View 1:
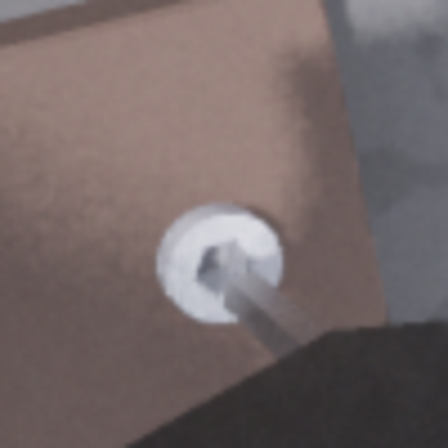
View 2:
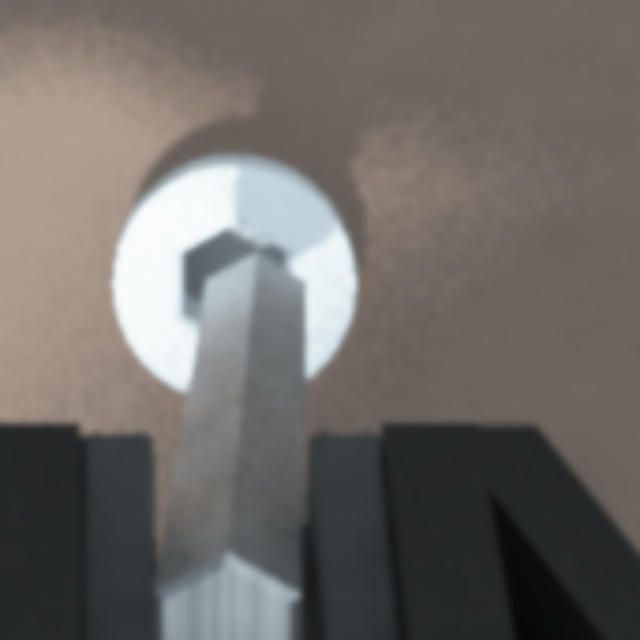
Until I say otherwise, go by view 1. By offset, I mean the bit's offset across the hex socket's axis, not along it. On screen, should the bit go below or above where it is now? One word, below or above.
above
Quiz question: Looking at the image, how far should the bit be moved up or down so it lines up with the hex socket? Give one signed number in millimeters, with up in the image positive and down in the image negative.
+0.8 mm
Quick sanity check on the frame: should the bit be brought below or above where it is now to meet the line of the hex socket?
Above
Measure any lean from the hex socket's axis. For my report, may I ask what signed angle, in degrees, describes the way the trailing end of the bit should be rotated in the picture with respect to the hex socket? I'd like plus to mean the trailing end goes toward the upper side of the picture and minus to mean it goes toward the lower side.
-2°
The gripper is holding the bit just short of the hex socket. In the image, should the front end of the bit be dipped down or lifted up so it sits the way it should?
up
